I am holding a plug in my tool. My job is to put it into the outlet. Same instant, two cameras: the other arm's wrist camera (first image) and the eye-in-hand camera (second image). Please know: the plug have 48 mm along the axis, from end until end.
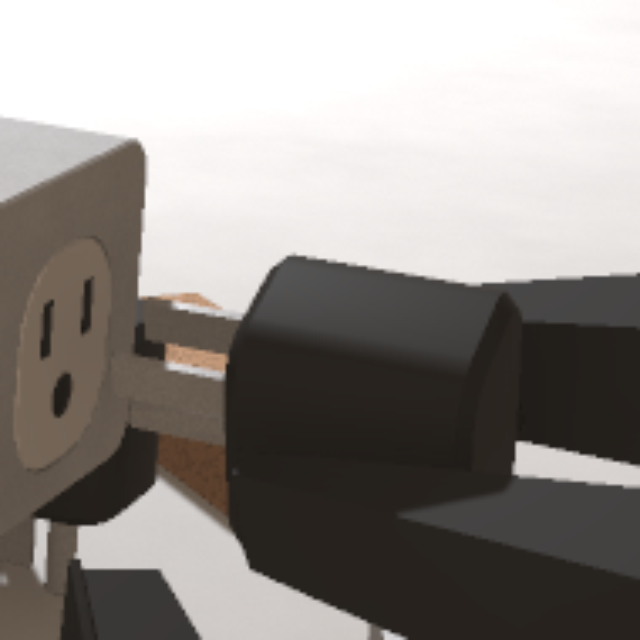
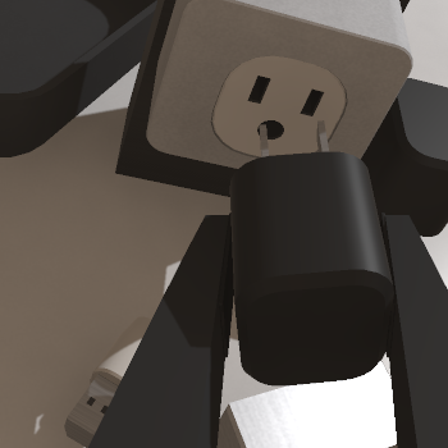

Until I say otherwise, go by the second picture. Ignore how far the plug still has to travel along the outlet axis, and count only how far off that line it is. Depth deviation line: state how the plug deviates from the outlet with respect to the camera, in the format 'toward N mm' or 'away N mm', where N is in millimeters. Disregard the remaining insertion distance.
away 3.6 mm
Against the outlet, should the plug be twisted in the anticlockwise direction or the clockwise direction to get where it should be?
clockwise
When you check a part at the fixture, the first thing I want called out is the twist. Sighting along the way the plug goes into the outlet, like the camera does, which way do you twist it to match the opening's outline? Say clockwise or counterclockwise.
clockwise
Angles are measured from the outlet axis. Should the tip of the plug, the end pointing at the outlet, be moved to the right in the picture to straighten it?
Yes
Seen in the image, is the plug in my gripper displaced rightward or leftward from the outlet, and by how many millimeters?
Rightward, 2.8 mm
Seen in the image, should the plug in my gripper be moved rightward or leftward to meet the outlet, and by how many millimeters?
Leftward, 2.8 mm
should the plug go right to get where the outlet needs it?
no
